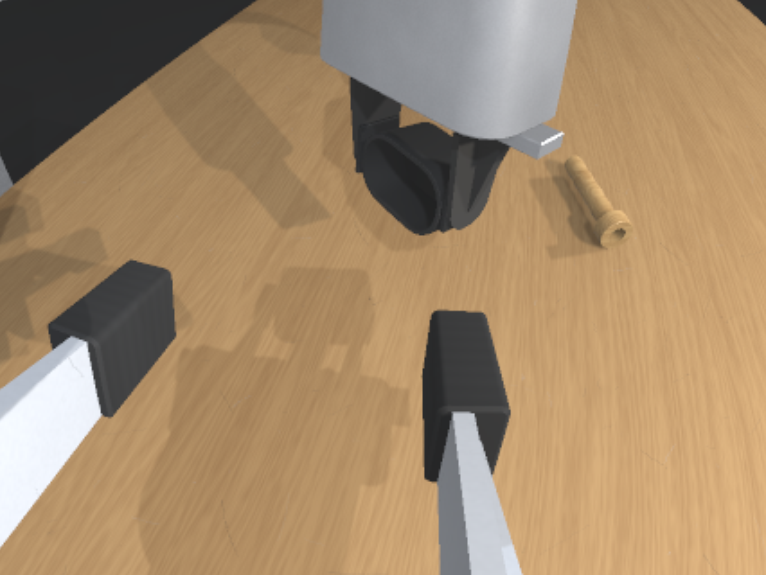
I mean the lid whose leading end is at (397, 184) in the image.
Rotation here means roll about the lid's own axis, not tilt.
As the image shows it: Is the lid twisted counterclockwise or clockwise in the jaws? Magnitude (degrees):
Clockwise, 5°
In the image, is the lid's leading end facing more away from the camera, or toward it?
Toward
